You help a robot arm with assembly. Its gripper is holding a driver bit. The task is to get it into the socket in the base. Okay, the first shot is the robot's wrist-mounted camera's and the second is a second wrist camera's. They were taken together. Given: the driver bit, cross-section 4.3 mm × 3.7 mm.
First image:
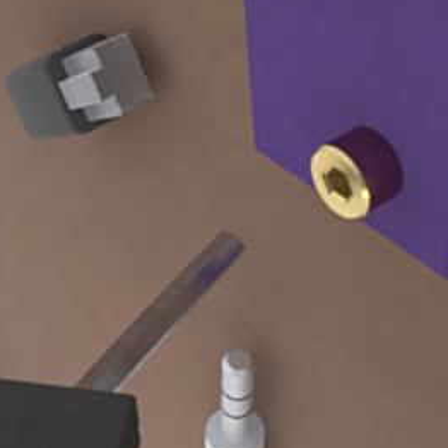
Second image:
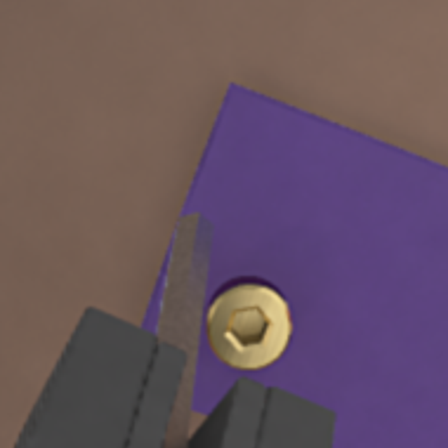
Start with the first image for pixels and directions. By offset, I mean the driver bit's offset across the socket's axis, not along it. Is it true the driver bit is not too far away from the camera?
No
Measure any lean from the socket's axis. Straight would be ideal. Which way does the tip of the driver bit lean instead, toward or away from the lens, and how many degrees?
Away from the lens, 13°
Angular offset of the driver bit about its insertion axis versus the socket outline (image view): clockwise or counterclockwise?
counterclockwise
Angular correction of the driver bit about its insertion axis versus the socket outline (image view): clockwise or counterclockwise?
clockwise
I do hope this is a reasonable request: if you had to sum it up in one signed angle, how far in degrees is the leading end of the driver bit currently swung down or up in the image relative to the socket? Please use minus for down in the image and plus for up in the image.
+11°
